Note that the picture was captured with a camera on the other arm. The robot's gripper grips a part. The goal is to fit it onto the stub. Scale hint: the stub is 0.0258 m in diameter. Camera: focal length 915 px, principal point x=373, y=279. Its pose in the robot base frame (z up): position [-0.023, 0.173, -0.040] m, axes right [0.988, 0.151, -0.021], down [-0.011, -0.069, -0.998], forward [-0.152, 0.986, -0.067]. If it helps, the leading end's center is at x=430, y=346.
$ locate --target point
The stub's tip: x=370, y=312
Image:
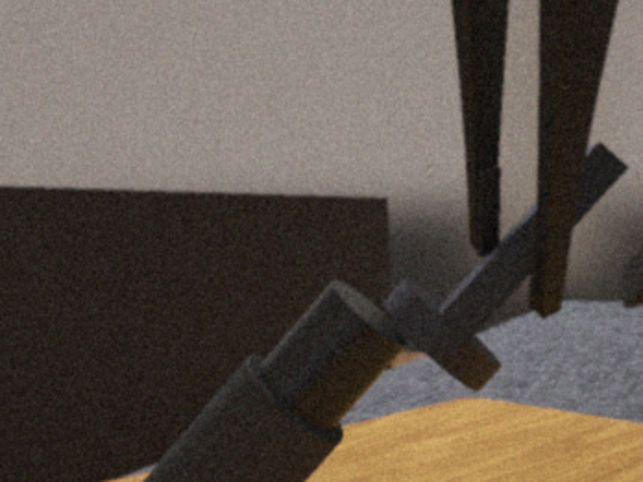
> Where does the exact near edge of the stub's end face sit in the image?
x=362, y=318

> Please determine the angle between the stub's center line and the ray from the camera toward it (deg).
80

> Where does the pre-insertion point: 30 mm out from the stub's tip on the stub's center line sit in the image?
x=446, y=226

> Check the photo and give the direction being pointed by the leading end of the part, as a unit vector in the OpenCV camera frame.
[-0.67, 0.74, 0.11]

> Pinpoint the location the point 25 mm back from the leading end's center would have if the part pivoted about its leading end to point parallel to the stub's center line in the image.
x=492, y=277

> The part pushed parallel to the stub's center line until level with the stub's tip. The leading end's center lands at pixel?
x=425, y=352

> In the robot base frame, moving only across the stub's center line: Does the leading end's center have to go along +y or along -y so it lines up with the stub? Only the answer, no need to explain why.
-y

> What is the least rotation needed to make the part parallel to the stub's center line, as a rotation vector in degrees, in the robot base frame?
[2, -1, -2]

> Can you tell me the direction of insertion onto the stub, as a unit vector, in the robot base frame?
[-0.67, 0.00, -0.74]

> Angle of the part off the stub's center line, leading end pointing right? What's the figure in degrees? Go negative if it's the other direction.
-1

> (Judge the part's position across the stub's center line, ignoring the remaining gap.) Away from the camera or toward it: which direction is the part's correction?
Toward the camera.

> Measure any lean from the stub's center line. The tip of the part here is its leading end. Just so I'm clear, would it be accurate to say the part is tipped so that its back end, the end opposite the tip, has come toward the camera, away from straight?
No
